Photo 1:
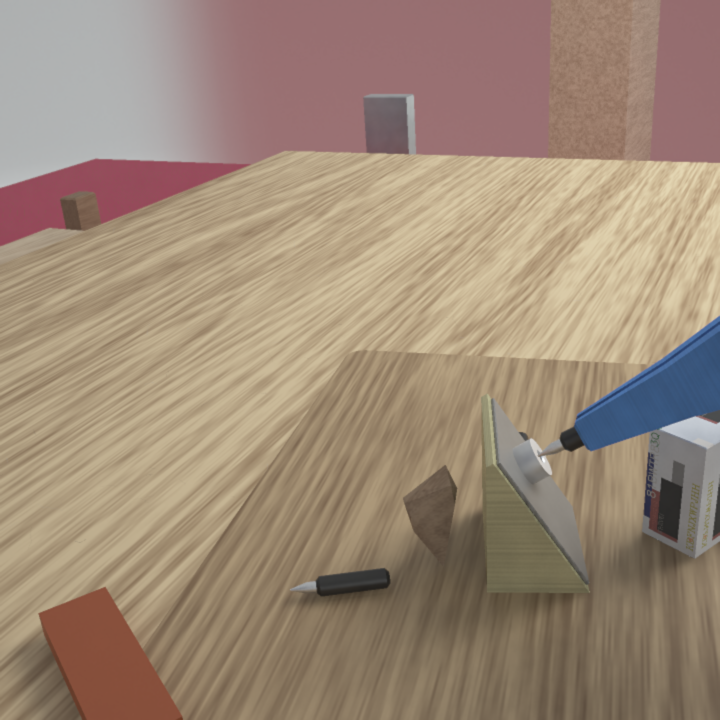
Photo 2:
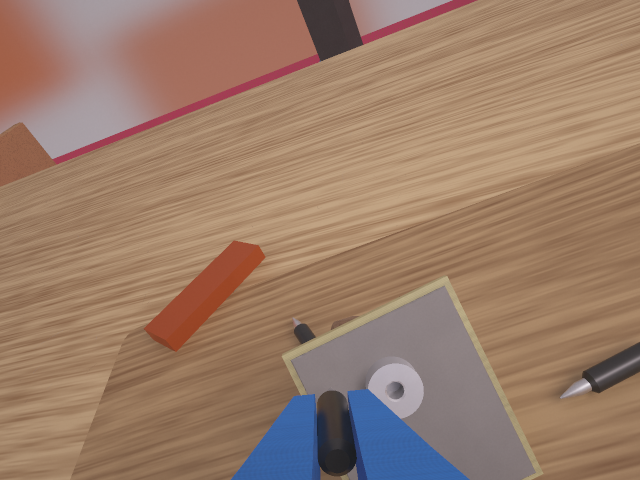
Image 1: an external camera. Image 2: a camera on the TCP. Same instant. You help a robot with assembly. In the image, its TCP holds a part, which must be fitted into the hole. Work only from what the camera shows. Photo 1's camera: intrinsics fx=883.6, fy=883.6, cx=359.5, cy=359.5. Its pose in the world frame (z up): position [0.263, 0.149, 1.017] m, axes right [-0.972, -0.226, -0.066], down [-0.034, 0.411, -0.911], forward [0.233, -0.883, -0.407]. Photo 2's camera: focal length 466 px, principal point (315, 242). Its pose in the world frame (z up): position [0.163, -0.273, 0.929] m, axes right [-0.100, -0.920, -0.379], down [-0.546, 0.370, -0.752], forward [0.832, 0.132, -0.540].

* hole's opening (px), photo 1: (540, 456)
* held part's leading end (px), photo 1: (538, 456)
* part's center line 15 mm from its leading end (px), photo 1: (565, 442)
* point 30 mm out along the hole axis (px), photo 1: (592, 428)
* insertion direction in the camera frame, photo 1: [-0.81, 0.50, 0.31]
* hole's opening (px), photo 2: (395, 391)
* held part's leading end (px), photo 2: (330, 388)
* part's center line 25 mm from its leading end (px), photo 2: (333, 417)
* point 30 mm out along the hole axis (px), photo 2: (410, 422)
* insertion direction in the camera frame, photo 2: [0.01, -0.02, 1.00]
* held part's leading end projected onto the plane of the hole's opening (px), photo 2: (330, 385)
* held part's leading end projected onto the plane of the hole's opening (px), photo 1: (531, 459)
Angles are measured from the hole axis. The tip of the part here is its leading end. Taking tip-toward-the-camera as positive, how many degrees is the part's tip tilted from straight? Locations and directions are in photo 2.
2 degrees
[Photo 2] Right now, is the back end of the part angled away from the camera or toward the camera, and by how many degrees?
Away from the camera, 2 degrees
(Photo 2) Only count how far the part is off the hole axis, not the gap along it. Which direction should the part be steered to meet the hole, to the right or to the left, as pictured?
It should be steered to the right.
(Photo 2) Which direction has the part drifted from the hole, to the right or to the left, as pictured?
It has drifted to the left.
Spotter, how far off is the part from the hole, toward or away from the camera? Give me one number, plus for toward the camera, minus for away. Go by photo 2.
+8.5 mm
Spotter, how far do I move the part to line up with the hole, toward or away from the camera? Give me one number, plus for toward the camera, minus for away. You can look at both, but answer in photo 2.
-8.5 mm
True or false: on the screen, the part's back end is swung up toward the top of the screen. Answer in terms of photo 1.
False
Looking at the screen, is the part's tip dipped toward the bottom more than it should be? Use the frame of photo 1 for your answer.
No
